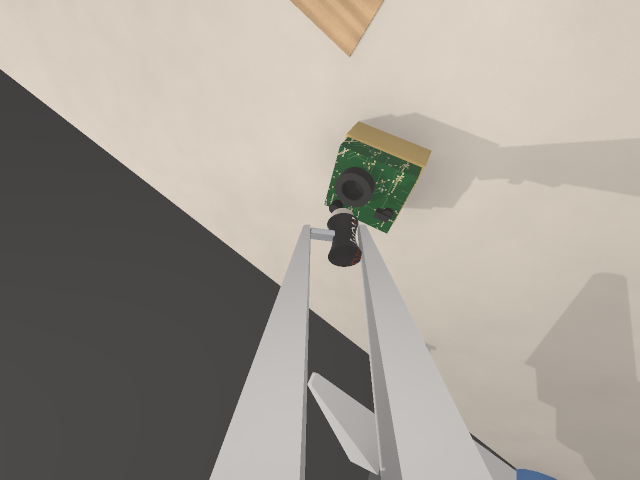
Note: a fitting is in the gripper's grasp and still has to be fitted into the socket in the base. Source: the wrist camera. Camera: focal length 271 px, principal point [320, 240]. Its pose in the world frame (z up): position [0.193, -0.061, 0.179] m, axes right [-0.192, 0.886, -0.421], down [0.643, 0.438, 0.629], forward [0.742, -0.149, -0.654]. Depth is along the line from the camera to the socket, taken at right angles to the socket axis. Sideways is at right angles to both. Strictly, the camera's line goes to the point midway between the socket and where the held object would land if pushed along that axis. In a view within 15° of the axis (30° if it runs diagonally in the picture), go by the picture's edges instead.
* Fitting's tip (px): [342, 216]
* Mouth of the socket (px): [352, 190]
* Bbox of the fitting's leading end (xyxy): [331, 207, 352, 223]
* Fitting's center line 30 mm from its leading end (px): [345, 256]
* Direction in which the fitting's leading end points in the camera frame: [0.00, -0.75, 0.66]
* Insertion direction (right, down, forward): [0.42, -0.63, 0.65]
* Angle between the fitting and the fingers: 0°
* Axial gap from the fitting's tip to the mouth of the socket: 15.6 mm
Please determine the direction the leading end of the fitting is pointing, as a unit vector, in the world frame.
[0.00, -0.43, -0.90]
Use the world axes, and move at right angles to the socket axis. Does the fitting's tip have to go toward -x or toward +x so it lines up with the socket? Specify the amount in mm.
-x, 8.1 mm
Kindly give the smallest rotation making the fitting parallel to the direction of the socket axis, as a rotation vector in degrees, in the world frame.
[25, 0, 0]
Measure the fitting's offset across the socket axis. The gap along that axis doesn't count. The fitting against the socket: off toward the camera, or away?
away
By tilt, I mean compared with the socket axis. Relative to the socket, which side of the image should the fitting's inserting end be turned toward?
Right
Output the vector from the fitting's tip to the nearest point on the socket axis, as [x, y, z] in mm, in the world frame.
[-8.1, -1.7, 0.0]
